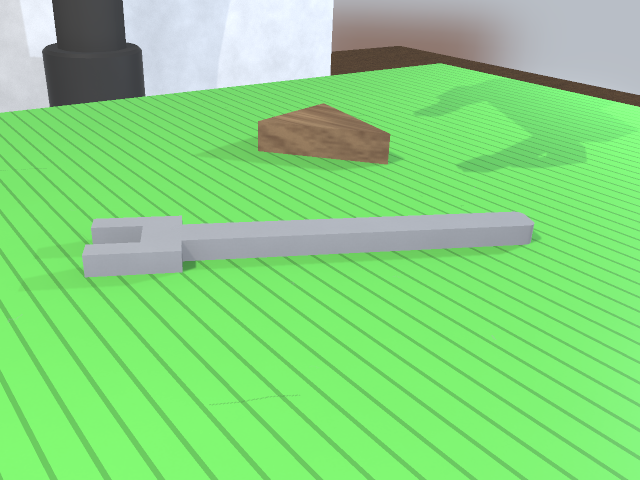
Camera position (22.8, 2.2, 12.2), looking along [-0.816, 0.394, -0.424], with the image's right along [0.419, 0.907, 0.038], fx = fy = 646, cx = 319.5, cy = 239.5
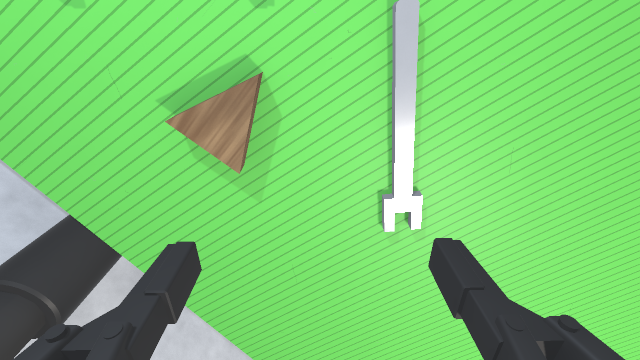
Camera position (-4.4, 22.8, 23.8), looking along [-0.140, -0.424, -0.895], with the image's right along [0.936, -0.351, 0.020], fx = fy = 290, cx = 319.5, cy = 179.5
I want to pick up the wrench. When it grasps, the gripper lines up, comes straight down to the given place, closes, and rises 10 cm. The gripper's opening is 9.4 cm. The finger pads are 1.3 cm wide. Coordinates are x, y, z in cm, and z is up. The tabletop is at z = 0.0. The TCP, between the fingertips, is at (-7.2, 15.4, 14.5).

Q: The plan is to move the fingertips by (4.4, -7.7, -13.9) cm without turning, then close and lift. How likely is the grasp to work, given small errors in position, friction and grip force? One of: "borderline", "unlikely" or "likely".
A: likely

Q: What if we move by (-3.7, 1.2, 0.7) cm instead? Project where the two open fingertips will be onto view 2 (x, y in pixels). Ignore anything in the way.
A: (90, 273) and (335, 269)

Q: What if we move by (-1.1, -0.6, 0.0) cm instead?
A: (182, 274) and (406, 270)
